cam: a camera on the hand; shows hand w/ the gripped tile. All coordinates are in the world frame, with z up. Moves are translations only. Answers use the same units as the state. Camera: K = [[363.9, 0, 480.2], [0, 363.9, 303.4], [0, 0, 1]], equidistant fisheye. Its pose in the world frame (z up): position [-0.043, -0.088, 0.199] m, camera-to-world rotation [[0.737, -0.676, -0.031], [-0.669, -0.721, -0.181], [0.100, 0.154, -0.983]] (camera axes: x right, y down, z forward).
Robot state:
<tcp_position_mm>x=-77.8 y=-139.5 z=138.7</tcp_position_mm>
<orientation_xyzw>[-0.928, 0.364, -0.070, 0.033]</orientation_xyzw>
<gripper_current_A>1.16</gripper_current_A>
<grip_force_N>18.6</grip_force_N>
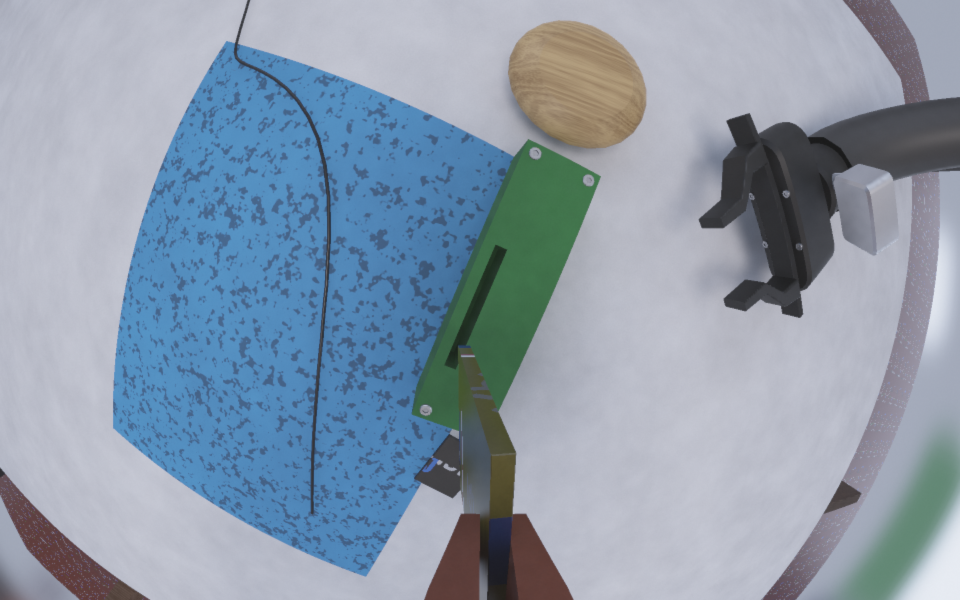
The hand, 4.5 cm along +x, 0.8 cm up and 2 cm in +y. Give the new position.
x=-32.8 y=-119.5 z=146.7
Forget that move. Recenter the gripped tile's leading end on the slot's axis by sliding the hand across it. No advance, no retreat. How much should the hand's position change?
x=29.0 y=20.7 z=0.0
